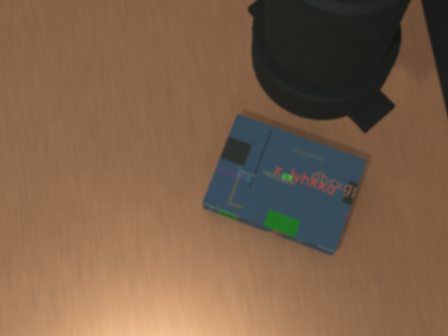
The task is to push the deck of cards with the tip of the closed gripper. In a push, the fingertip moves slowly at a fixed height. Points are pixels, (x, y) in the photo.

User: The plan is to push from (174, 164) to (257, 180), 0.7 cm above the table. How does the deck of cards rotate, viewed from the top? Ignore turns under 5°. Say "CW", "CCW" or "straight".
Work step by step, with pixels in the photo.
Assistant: In the photo, it goes mostly right.
The center of mass is at (284, 184).
The push's line passes through the center of mass.
Pushing right, through the center of mass, slides it with almost no turn.
Answer: straight
